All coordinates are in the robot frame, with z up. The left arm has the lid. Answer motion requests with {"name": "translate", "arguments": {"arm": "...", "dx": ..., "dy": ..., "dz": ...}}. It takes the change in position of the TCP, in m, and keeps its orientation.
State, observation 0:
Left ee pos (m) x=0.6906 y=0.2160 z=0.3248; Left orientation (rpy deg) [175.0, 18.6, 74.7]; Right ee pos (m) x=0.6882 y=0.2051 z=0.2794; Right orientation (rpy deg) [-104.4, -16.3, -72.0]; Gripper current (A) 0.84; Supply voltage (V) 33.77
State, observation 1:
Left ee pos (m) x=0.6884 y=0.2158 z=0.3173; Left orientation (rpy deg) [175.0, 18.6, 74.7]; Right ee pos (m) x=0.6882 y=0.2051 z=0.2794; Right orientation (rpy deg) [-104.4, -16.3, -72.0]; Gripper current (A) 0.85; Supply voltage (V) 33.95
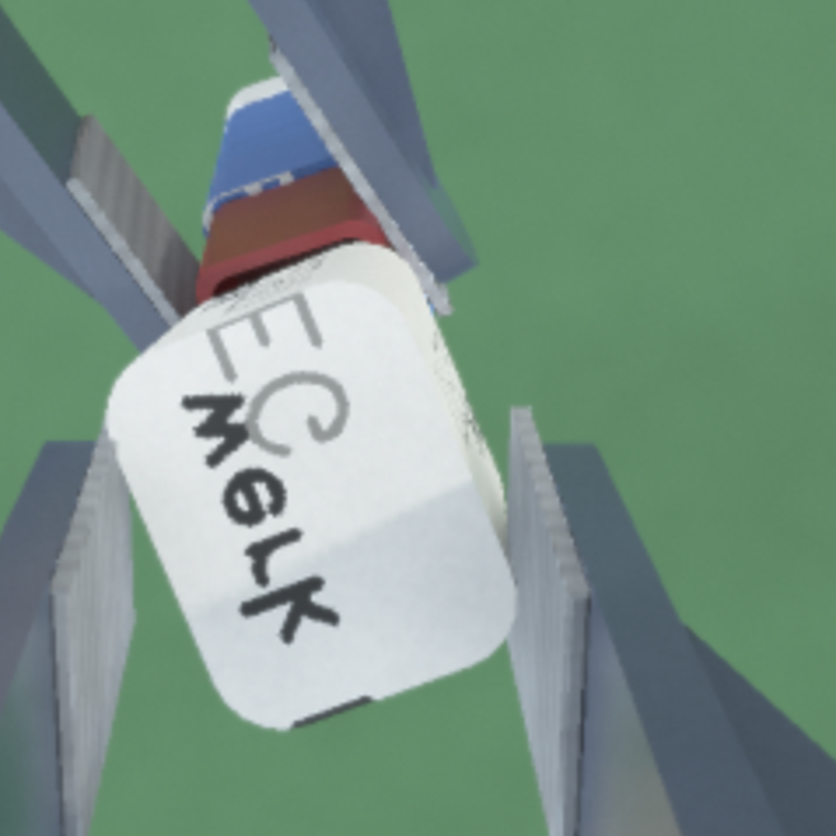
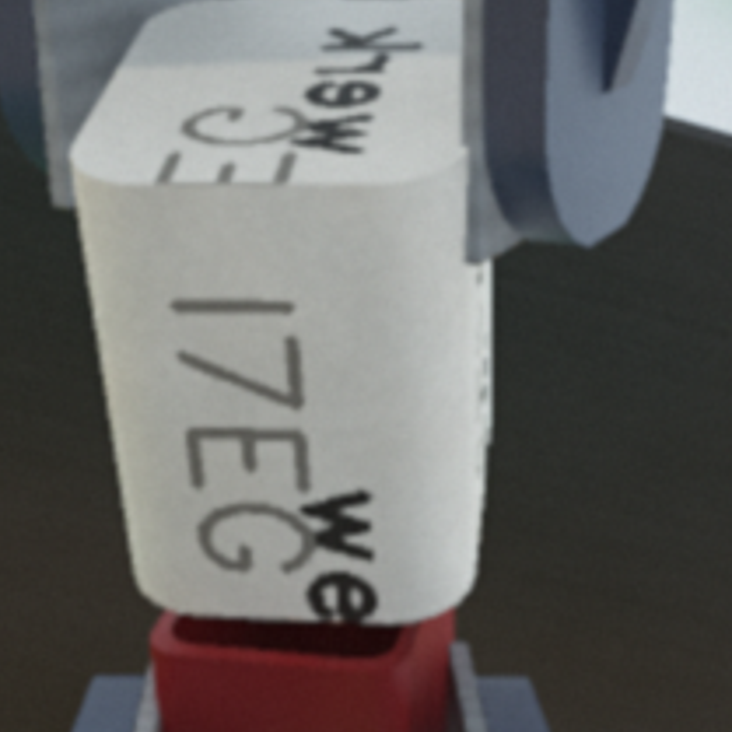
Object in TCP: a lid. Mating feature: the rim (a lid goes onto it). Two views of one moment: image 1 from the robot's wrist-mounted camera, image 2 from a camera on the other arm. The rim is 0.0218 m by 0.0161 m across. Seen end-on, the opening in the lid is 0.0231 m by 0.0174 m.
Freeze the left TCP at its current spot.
{"name": "translate", "arguments": {"arm": "left", "dx": 0.0000, "dy": 0.0000, "dz": 0.0000}}
